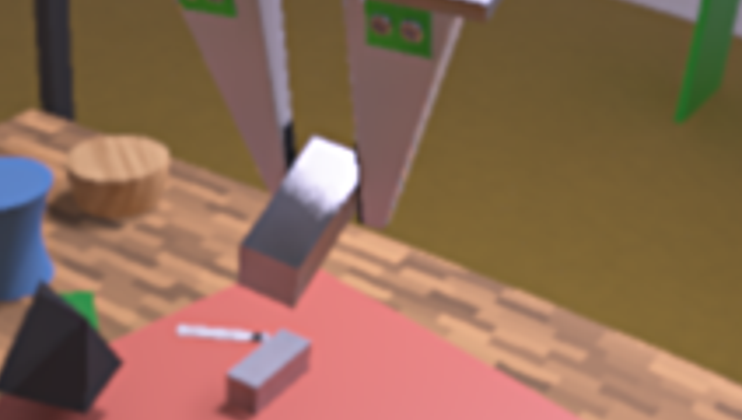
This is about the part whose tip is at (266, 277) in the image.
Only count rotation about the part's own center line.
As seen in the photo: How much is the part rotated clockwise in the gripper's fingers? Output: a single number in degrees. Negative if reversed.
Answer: 10
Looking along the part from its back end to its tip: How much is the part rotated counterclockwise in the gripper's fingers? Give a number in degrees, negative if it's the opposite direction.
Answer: 10
